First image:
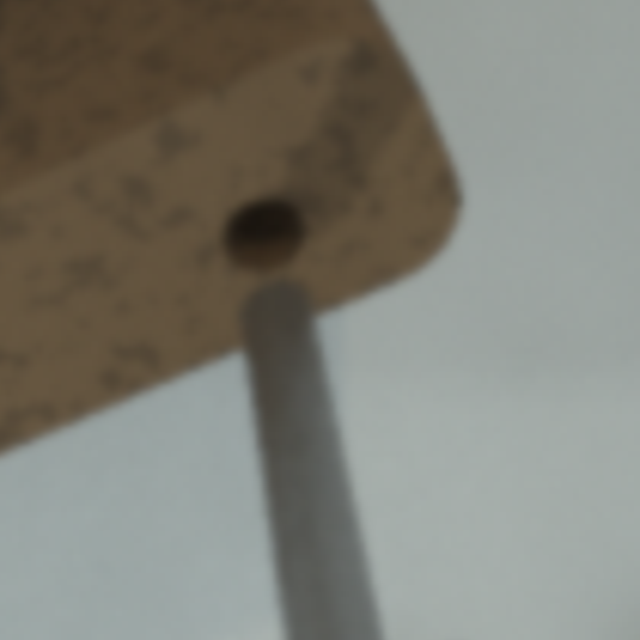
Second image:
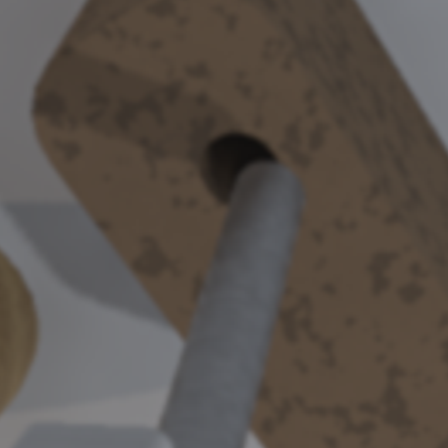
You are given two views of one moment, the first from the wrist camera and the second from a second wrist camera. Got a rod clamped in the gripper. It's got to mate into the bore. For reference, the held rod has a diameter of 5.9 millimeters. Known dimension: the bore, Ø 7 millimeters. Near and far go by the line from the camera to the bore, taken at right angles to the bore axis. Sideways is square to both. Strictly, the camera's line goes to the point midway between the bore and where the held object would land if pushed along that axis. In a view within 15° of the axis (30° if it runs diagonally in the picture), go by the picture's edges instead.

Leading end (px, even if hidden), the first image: (275, 309)
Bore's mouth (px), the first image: (263, 235)
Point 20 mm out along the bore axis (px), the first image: (308, 371)
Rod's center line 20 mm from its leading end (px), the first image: (299, 446)
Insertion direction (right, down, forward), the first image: [0.00, -0.59, 0.81]
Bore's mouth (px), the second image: (240, 171)
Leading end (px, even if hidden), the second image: (271, 191)
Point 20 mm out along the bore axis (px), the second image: (217, 253)
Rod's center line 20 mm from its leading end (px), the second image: (240, 300)
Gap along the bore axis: 6 mm
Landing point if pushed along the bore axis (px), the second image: (276, 167)
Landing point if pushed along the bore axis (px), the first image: (263, 269)
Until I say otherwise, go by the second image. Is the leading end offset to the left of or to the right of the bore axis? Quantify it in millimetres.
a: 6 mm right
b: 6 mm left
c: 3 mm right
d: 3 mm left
c
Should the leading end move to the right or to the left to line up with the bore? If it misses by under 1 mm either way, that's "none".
Left
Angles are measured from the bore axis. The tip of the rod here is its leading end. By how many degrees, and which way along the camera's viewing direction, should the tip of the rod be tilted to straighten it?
5.7° away from the camera
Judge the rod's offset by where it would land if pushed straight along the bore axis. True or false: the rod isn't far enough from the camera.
True
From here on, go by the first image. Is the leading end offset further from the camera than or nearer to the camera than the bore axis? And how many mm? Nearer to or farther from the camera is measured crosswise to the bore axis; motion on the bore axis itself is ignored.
Further, 3 mm
